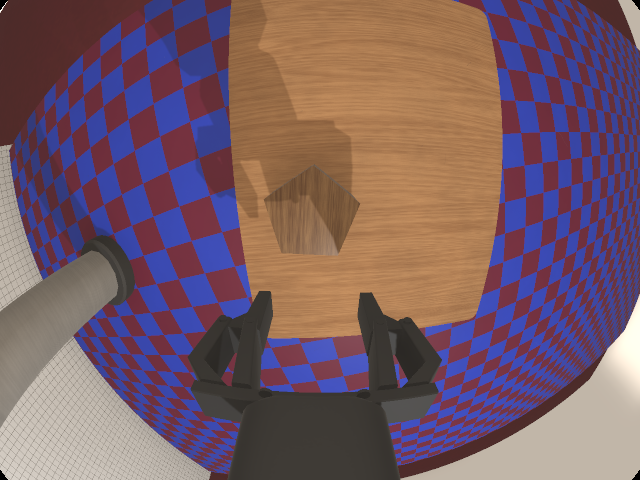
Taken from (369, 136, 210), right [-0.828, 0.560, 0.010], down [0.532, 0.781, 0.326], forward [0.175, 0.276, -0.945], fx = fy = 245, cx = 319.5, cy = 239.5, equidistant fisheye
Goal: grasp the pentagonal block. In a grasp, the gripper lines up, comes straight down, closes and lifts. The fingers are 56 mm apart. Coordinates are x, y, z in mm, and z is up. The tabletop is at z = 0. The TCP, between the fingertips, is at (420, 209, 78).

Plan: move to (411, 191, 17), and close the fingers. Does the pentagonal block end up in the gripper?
Yes

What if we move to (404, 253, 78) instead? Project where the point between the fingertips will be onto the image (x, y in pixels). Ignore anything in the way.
(368, 334)

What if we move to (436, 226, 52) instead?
(311, 310)

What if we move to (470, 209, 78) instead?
(258, 335)
